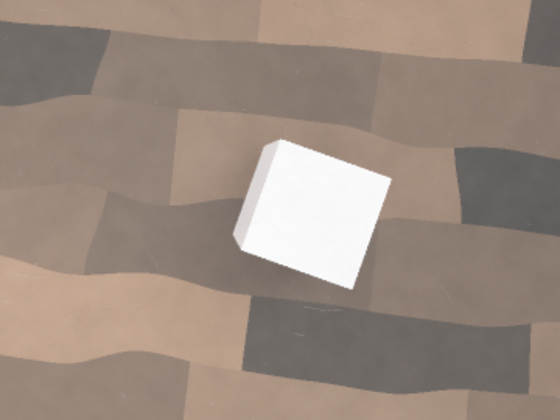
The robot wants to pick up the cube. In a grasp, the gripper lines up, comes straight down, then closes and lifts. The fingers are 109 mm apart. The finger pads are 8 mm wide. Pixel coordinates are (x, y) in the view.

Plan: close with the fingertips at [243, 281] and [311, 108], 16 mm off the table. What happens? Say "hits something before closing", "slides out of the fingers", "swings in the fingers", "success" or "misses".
success
